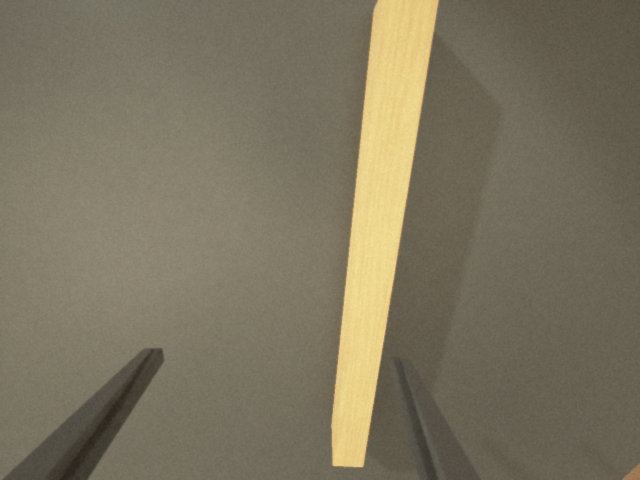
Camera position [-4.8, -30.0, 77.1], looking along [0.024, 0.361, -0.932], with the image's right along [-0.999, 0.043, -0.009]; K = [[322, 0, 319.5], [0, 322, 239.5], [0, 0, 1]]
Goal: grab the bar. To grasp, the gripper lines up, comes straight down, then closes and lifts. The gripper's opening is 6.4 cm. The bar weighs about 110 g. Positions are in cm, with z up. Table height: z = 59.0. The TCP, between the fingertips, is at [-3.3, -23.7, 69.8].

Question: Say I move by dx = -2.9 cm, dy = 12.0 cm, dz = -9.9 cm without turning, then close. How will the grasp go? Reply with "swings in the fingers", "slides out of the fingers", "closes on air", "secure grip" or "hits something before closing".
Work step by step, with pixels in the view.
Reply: Open fingertips: [307, 393] and [398, 396]
Their height above the table: 1.0 cm
Way in: clear.
The fingers overlap it by 2.2 cm from their tips.
Width at the pads: 2.0 cm
Once gripped, the pads press on it head-on.
Weight: about 110 g
Center of mass: [367, 280], 9.4 cm horizontally from the middle of where it's gripped
The pads can hold that.
Answer: secure grip

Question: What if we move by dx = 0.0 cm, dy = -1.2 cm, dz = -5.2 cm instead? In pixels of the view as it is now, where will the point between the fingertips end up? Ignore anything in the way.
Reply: [291, 247]

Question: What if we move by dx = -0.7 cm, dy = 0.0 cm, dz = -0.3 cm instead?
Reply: [304, 350]
